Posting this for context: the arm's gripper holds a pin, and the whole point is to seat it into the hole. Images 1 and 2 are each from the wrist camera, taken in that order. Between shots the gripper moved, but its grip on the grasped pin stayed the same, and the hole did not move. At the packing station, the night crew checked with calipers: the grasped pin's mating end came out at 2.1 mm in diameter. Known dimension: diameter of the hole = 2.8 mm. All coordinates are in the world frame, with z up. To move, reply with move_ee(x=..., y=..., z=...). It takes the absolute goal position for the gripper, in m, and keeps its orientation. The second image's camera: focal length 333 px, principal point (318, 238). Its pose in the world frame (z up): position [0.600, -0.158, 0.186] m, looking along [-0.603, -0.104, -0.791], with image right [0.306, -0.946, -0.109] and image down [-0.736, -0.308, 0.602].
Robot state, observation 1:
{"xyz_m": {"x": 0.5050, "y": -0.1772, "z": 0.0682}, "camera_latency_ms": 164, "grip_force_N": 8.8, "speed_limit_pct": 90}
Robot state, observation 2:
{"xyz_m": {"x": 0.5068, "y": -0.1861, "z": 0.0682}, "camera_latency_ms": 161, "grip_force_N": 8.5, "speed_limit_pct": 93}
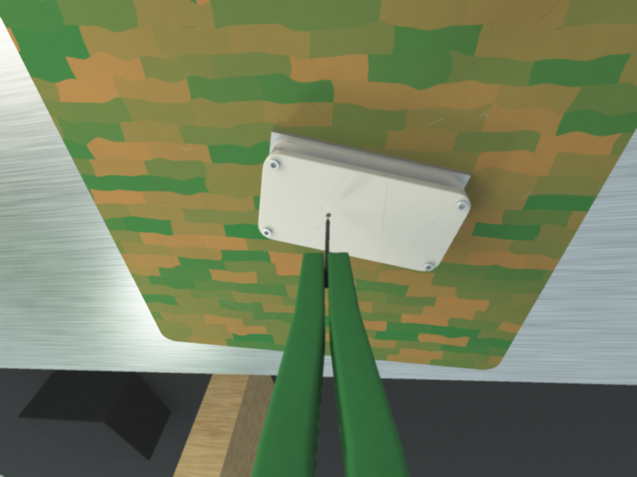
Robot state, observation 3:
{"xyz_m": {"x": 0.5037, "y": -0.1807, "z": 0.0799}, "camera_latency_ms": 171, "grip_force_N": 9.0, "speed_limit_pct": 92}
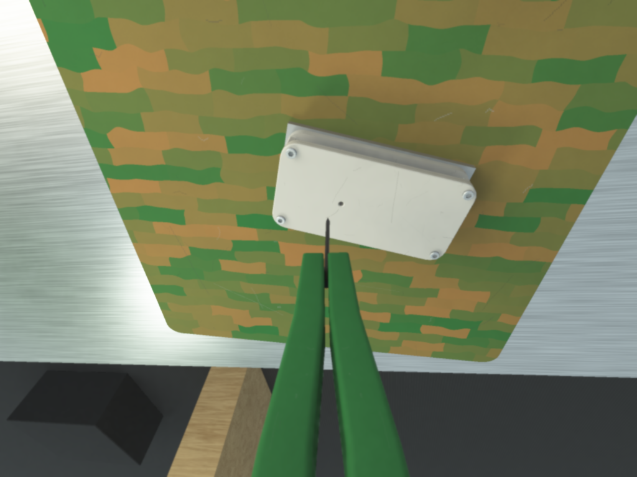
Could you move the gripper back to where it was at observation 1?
move_ee(x=0.5050, y=-0.1772, z=0.0682)
